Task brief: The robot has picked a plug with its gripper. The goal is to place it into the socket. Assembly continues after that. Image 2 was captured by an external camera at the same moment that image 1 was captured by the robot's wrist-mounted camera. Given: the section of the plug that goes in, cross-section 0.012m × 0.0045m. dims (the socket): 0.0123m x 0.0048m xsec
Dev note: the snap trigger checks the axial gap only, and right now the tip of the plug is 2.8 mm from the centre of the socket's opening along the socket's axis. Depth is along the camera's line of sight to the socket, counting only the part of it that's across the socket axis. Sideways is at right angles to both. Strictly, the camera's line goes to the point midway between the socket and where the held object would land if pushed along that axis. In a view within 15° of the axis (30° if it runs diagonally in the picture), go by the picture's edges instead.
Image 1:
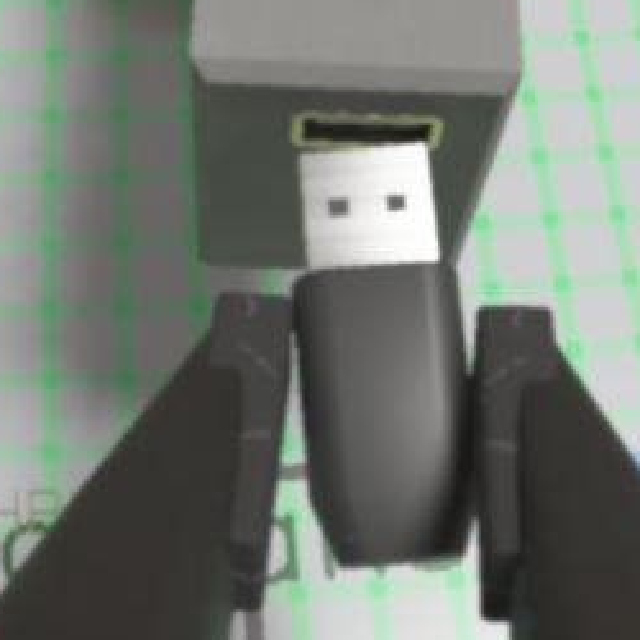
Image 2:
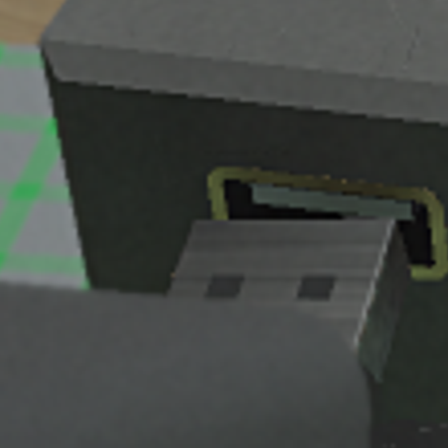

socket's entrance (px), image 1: (366, 132)
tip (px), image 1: (361, 155)
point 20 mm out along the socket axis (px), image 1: (367, 328)
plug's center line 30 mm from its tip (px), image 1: (393, 472)
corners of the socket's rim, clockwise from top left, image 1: (302, 117), (434, 122), (428, 146), (300, 141)
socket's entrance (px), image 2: (329, 223)
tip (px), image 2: (303, 244)
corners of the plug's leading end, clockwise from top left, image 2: (191, 216), (397, 215), (413, 272), (211, 273)
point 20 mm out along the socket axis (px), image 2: (204, 446)
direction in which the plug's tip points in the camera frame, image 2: [0.08, -0.70, 0.71]
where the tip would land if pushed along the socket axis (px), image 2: (319, 215)
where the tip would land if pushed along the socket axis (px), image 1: (361, 129)
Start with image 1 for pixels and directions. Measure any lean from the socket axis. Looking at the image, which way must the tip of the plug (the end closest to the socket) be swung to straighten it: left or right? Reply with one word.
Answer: right
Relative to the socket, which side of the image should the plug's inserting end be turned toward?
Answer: Right
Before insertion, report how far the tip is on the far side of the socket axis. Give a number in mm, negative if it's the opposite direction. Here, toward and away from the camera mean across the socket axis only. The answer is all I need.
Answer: -0.5
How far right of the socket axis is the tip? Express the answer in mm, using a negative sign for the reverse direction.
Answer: -0.5
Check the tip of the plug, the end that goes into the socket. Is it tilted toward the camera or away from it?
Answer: Toward the camera
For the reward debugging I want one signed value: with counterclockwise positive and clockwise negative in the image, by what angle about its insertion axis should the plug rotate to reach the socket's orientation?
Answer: -4°
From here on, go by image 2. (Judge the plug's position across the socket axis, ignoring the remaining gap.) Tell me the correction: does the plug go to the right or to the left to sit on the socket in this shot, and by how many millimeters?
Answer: To the right, 0.7 millimeters
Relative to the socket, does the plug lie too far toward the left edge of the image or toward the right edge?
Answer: It lies too far toward the left edge.
